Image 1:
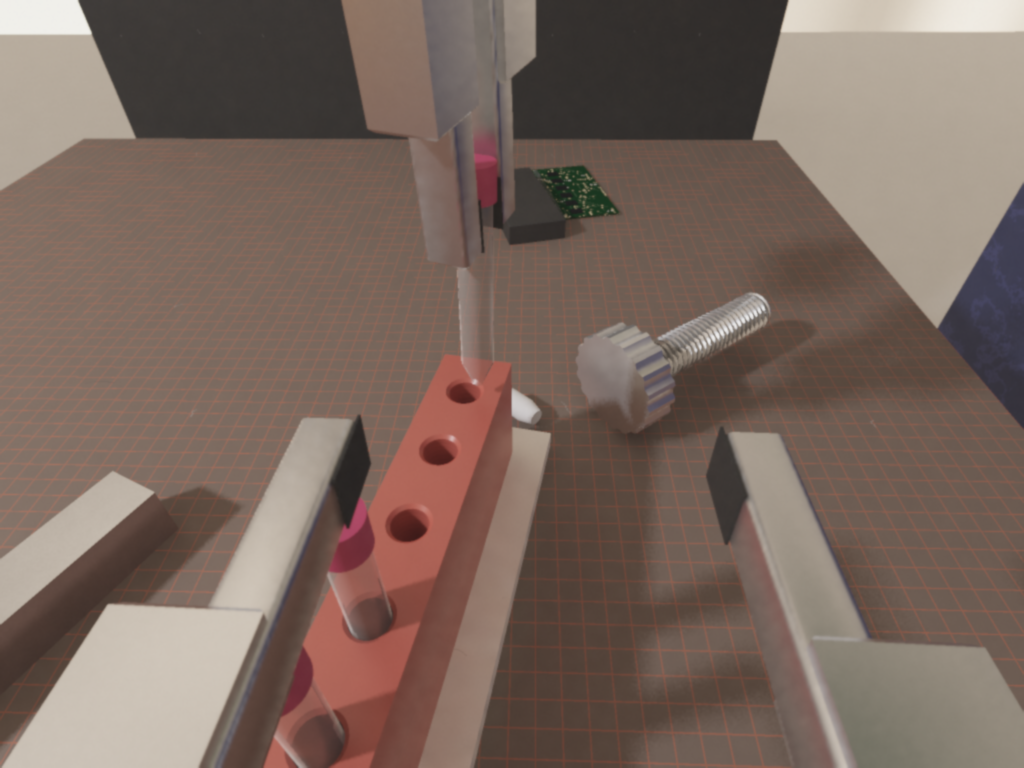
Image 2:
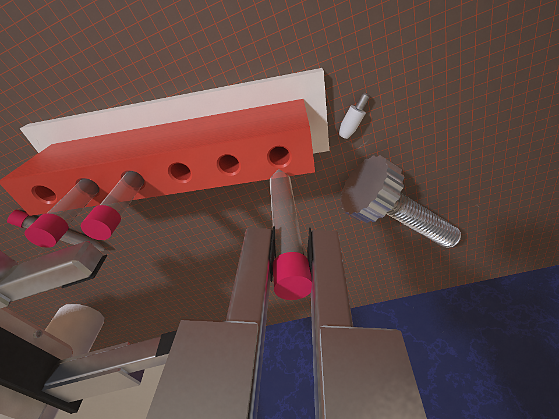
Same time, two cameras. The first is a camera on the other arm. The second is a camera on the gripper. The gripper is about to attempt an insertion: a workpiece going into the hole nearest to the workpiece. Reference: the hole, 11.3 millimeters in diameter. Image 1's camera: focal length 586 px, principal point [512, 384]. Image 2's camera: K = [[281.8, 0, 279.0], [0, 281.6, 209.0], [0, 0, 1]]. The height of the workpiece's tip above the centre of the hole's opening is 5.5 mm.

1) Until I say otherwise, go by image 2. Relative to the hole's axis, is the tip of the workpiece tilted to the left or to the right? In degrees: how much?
left, 3.5°
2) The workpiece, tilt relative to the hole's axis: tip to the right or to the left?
left
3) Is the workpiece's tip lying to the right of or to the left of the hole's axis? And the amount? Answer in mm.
0 mm
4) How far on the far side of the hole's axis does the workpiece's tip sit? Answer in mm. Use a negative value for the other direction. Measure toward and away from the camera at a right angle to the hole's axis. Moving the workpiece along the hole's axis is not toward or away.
6
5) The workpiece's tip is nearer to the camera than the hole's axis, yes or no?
no
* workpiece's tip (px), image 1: [478, 383]
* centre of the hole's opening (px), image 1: [464, 390]
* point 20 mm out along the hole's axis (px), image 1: [461, 346]
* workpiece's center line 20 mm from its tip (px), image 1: [477, 335]
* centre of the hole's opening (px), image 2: [279, 157]
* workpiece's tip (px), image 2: [278, 171]
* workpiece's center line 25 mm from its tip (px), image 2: [282, 198]
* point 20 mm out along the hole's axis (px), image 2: [279, 176]
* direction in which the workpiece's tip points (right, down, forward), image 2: [-0.07, -0.62, 0.78]
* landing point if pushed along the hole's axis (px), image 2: [278, 166]
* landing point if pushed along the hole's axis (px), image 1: [479, 395]
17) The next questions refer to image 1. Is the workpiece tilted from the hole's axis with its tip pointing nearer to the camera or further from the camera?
nearer
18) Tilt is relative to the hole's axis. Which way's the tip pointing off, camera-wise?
Toward the camera.
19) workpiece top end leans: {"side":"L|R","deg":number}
{"side":"R","deg":1.7}
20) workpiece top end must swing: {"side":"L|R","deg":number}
{"side":"L","deg":1.7}
